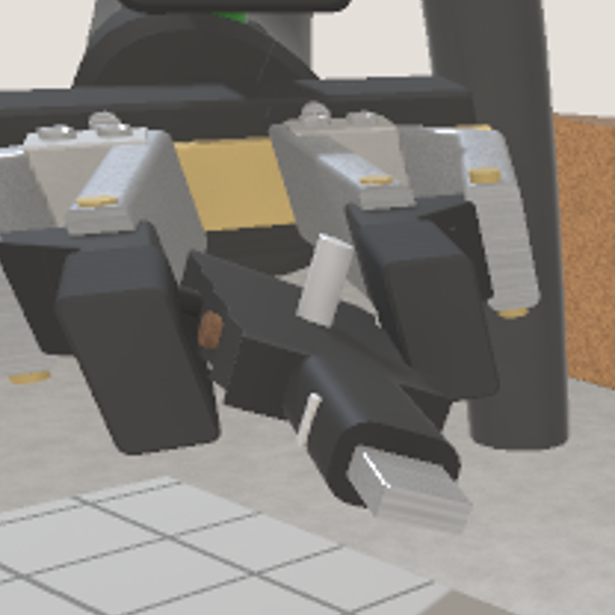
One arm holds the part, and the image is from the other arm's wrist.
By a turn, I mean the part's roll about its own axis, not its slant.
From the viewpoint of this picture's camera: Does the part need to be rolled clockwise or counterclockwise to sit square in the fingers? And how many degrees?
Counterclockwise, 30 degrees

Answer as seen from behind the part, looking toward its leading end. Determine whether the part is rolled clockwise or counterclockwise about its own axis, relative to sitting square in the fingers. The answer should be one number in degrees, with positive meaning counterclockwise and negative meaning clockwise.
30

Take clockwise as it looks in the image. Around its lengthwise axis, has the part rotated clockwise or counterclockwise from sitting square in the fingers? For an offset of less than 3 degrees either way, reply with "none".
Clockwise

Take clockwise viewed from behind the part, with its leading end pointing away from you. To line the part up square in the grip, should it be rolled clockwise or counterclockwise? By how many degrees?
Clockwise, 30 degrees
